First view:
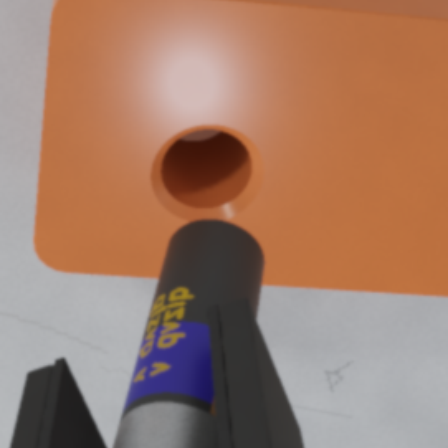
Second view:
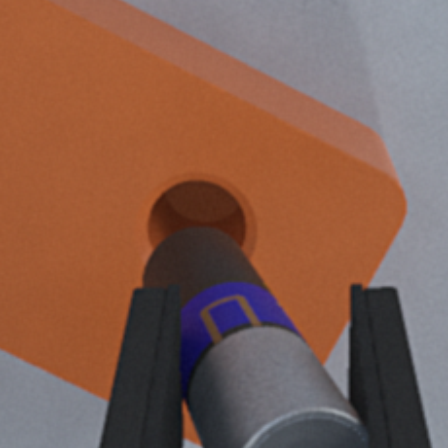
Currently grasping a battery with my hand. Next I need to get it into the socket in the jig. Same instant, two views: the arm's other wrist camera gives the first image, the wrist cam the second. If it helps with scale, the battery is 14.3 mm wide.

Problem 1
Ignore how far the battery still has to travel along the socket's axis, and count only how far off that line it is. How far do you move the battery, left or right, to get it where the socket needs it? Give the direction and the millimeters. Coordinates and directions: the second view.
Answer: 0.9 mm left
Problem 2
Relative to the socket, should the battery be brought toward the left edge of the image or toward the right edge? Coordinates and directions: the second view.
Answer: It should be brought toward the left edge.
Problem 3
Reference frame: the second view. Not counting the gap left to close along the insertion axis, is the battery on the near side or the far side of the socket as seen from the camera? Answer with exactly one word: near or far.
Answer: near
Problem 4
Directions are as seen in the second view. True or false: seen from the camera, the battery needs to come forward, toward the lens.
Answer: False
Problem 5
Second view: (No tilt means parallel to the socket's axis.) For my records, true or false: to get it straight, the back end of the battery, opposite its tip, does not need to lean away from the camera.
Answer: False
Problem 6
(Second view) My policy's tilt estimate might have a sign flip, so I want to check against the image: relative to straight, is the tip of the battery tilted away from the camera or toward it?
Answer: The tip is tilted away from the camera.
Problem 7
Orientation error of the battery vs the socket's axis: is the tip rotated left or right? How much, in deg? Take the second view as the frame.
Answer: left, 14.7°
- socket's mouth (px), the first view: [207, 174]
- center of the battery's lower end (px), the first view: [215, 255]
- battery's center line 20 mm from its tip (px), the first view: [194, 362]
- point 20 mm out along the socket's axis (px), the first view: [220, 246]
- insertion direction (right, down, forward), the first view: [-0.06, -0.40, 0.91]
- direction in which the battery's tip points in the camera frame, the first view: [0.18, -0.50, 0.85]
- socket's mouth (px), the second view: [196, 231]
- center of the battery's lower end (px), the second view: [194, 277]
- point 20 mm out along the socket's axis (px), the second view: [186, 286]
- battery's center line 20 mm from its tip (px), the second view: [229, 342]
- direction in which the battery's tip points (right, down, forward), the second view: [-0.27, -0.10, 0.96]
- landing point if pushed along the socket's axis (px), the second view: [203, 224]
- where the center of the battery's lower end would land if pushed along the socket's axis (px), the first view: [203, 182]
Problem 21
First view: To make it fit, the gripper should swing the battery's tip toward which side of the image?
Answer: Left
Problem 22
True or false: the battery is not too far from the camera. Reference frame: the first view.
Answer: False
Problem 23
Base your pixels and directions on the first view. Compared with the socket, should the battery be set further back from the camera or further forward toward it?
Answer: Further forward
